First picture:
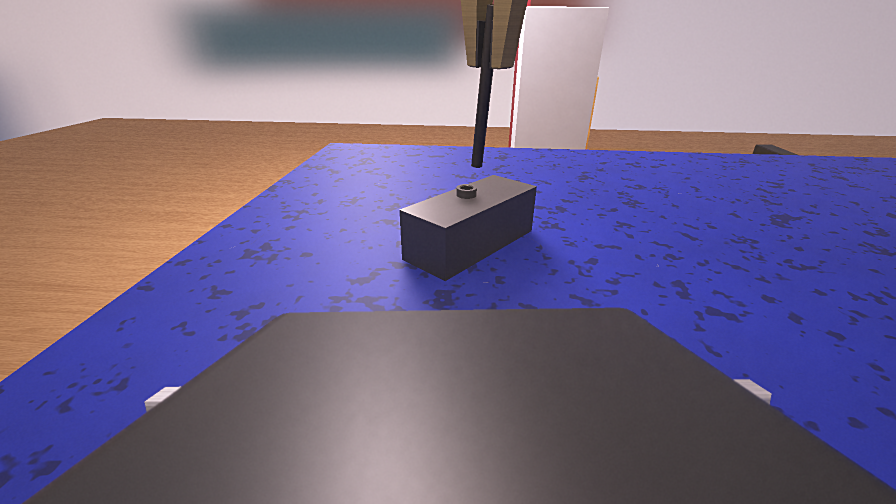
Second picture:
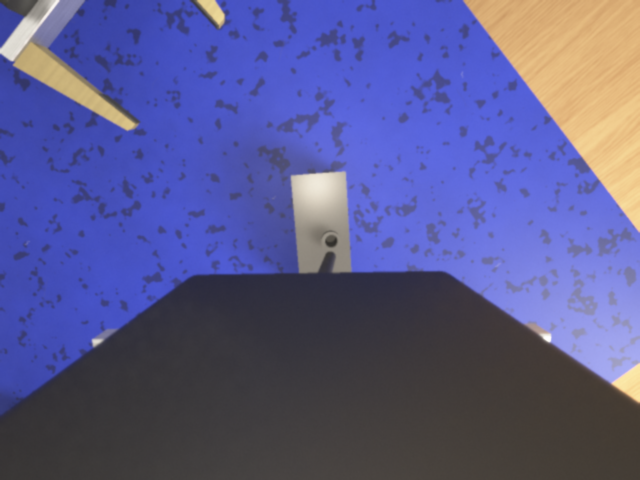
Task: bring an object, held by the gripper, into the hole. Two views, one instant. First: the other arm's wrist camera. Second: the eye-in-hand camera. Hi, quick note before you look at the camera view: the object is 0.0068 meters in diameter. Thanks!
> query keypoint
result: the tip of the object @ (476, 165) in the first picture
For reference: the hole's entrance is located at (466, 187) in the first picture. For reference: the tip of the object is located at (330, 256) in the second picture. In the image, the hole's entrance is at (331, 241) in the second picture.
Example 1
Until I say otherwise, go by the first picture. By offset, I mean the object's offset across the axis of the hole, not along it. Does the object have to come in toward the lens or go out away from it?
in

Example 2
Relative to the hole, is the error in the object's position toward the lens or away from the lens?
Away from the lens

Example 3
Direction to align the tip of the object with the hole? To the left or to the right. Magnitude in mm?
Left, 5.6 mm

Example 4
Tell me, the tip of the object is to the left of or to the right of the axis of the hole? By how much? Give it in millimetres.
Right, 5.6 mm

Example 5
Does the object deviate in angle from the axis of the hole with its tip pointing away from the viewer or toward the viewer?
Away

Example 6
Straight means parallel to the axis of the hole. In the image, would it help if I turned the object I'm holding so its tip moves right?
Yes

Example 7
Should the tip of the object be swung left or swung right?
It should be swung right.
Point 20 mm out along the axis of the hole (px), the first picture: (467, 154)
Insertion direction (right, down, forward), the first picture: [-0.01, 0.88, 0.48]
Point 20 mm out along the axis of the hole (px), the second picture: (332, 247)
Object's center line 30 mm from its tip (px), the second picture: (326, 268)
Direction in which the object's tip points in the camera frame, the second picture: [0.12, -0.12, 0.99]
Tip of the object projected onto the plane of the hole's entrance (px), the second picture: (329, 252)
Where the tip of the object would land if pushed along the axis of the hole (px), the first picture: (475, 185)

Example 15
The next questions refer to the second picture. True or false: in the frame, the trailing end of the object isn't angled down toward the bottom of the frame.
True

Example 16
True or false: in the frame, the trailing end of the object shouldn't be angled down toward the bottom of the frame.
False

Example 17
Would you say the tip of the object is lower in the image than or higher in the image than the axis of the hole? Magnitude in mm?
Lower, 7.2 mm

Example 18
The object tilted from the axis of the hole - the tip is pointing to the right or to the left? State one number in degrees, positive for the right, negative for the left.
7

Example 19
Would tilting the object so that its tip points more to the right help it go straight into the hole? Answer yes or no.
no
